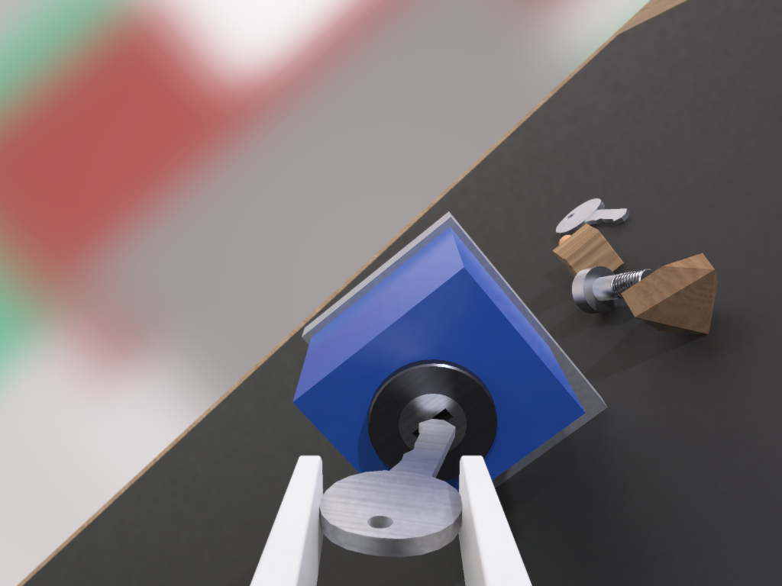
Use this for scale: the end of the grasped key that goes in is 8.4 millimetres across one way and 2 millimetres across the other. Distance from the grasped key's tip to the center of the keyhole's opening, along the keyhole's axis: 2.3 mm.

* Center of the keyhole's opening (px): (432, 425)
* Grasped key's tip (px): (437, 424)
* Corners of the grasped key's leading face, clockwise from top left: (432, 418), (444, 420), (443, 429), (431, 428)
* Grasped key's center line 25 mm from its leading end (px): (410, 474)
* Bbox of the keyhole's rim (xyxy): [412, 408, 453, 441]
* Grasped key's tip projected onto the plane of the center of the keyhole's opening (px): (437, 419)
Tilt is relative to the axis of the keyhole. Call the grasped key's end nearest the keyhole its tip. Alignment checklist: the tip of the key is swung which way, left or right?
right
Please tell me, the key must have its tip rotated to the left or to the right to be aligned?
To the left.
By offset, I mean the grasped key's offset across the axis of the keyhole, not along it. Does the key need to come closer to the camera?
No.
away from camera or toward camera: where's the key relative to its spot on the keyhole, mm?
toward camera, 1.2 mm
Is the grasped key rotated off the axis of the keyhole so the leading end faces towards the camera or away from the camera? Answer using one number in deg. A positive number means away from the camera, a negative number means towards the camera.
5
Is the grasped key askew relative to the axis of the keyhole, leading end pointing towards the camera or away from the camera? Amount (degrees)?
5° away
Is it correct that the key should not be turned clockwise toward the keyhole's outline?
Yes
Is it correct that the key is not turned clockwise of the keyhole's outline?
No
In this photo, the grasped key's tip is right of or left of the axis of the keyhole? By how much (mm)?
1.1 mm right
